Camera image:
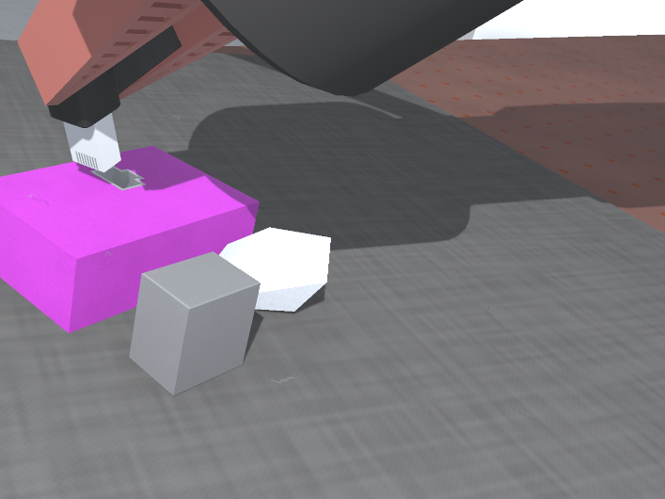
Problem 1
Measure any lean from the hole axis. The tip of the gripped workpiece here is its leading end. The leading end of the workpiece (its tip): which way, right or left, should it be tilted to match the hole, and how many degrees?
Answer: Left, 16°

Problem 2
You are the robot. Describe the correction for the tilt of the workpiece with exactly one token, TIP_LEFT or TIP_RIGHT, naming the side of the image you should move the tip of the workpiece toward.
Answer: TIP_LEFT

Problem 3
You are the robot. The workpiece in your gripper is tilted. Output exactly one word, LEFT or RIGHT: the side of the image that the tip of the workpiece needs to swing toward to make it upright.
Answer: LEFT

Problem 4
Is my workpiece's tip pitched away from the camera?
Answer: Yes.

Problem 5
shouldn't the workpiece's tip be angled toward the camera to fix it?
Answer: yes

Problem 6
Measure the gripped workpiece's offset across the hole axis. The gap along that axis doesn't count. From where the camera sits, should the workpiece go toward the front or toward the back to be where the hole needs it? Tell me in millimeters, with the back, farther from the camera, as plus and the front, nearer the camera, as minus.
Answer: +5 mm

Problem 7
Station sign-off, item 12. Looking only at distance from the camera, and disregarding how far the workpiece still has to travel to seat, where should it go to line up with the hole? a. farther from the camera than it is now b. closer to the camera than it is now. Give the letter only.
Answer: a

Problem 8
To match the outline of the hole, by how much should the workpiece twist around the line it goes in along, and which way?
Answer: Clockwise, 7°.

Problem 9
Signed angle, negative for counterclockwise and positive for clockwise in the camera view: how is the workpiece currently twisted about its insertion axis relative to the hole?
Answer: -7°

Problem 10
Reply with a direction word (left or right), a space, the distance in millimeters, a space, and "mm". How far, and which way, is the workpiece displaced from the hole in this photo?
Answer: left 6 mm

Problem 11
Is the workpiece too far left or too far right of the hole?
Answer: left
